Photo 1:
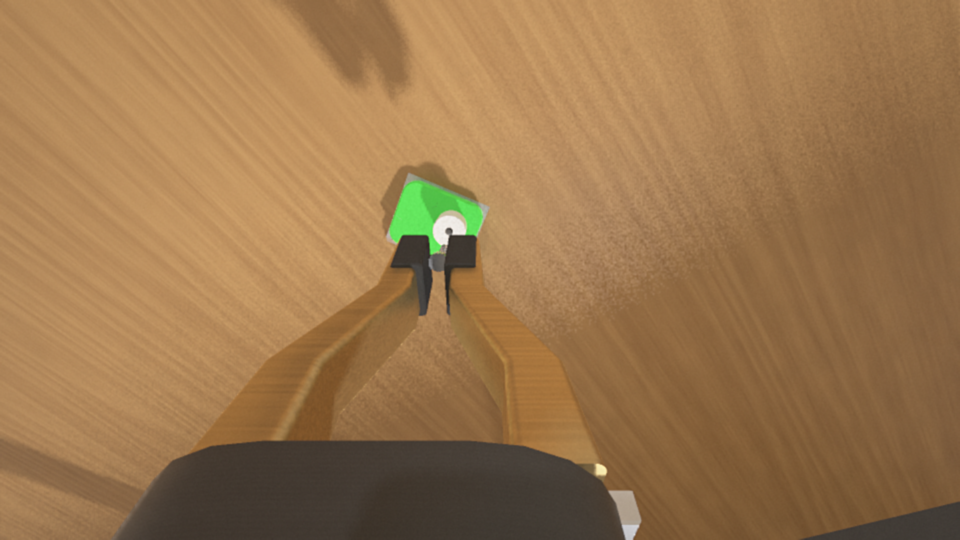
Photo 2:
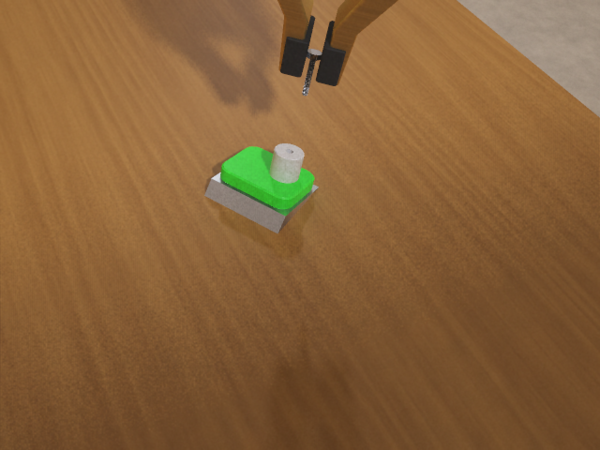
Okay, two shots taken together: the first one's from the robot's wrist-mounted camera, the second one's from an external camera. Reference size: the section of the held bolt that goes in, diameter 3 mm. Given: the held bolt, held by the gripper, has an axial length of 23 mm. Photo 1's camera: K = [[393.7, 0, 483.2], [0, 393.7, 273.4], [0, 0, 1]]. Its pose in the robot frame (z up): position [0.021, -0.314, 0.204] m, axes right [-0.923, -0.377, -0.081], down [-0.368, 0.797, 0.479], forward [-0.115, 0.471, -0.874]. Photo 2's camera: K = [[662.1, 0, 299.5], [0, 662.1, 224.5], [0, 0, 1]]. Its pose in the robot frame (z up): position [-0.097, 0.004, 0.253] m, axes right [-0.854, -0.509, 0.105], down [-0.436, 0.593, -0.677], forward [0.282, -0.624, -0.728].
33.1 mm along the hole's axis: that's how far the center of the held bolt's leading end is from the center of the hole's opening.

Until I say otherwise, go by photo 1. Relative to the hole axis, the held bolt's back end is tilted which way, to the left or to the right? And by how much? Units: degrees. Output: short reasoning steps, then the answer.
Tip at (444, 247)
20 mm back along its center line: (439, 260)
If it were straight, that would be at (439, 260)
The difference has a component of 0.1 px to the right
At about 2.75 px/mm, that's 0.1 / 2.75 = 0.0 mm
Its back end leans asin(0.0 / 20) = 0° that way
=> 0 degrees
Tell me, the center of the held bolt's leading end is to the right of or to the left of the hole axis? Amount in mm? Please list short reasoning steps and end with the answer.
Tip at (444, 247), hole at (449, 231)
Gap along the axis ≈ 33.1 mm
Pushed straight in, it lands at (450, 231)
Its miss has a component of 1.9 px to the right
Scale that way ≈ 2.03 px/mm
Offset = 1.9 / 2.03 = 0.9 mm
=> right, 0.9 mm
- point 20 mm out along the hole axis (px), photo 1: (445, 240)
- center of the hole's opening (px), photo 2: (289, 151)
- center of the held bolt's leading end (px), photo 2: (304, 94)
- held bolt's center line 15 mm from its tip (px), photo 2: (311, 66)
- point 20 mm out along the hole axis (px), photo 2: (297, 117)
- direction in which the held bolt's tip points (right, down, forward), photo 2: [-0.21, 0.78, 0.59]
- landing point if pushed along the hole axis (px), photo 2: (291, 151)
